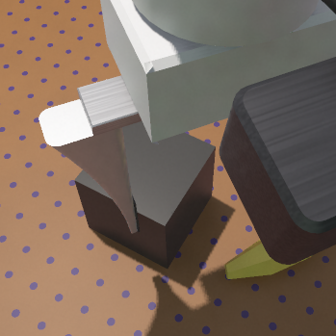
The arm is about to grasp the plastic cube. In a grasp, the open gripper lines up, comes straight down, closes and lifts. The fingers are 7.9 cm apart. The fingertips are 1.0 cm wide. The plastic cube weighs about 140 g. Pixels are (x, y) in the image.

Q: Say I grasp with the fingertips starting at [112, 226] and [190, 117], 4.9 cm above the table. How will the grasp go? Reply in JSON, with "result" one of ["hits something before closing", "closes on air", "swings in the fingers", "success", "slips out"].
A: {"result": "success"}
